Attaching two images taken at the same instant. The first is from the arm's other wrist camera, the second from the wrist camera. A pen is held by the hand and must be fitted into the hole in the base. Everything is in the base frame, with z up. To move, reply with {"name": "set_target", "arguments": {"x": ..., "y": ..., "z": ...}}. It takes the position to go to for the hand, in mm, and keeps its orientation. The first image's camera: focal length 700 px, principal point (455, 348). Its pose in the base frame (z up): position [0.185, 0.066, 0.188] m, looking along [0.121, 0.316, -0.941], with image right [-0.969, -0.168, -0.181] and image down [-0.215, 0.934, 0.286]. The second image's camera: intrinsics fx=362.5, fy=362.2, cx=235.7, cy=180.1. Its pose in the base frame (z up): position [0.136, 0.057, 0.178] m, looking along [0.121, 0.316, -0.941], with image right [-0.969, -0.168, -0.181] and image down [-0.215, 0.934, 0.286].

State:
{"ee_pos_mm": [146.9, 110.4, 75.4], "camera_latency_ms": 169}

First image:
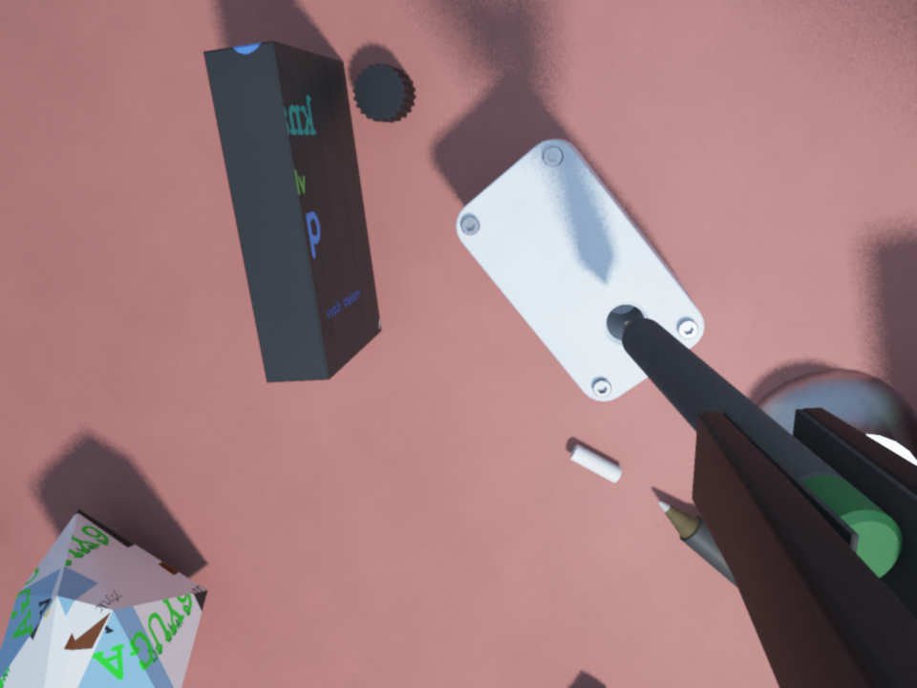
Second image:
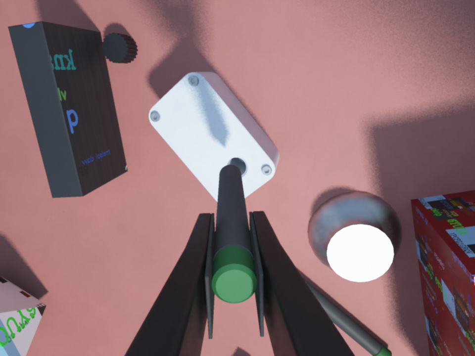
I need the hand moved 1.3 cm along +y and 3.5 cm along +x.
{"name": "set_target", "arguments": {"x": 181.9, "y": 123.4, "z": 75.4}}
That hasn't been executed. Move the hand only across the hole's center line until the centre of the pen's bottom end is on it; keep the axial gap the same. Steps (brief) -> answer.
Now at [146.9, 110.4, 75.4]
Move by [-1.2, 3.8, 0.0]
x: 146.9 - 1.2 = 145.7
y: 110.4 + 3.8 = 114.2
z: 75.4 + 0.0 = 75.4
Answer: {"name": "set_target", "arguments": {"x": 145.7, "y": 114.2, "z": 75.4}}
